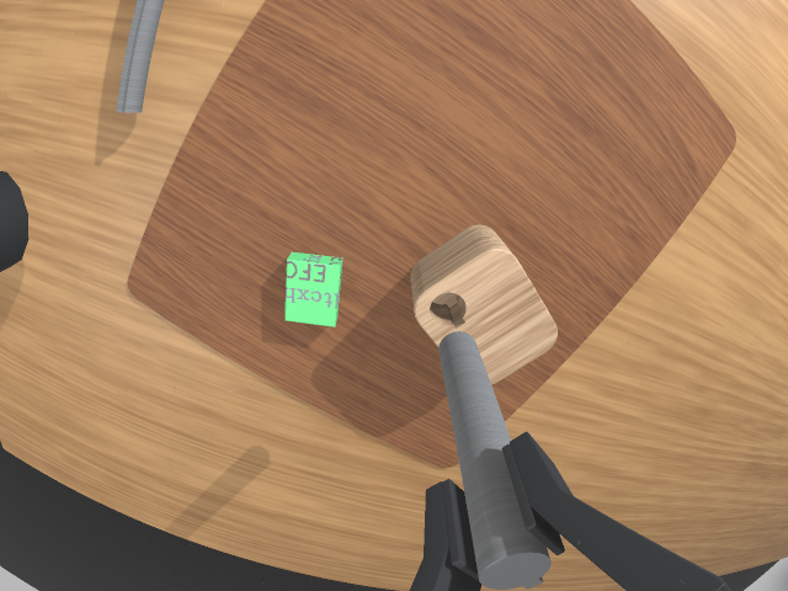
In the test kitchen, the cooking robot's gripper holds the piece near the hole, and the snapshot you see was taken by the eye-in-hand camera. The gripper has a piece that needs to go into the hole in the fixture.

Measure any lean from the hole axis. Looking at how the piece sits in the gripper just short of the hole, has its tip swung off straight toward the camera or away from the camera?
Its tip has swung 4° away from the camera.
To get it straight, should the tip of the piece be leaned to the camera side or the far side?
Lean it 4° to the camera side.
